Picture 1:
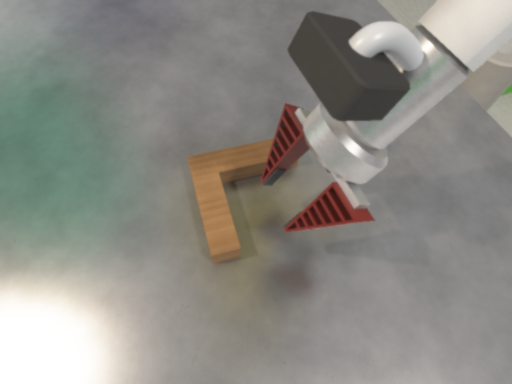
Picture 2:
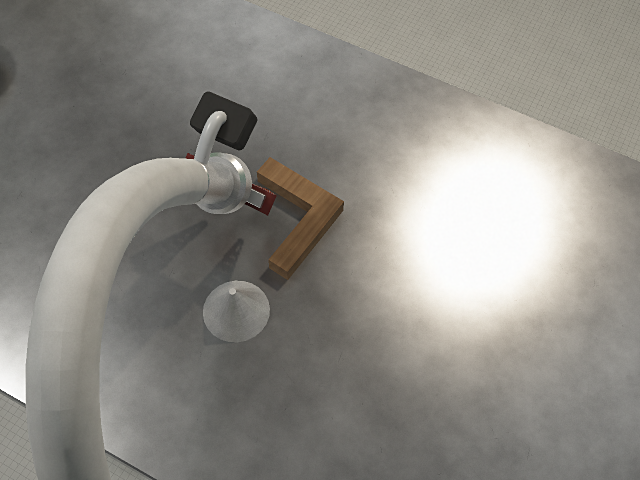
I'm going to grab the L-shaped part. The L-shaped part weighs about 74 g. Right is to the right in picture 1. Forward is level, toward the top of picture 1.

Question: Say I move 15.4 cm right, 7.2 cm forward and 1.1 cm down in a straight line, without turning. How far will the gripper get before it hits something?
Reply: All the way
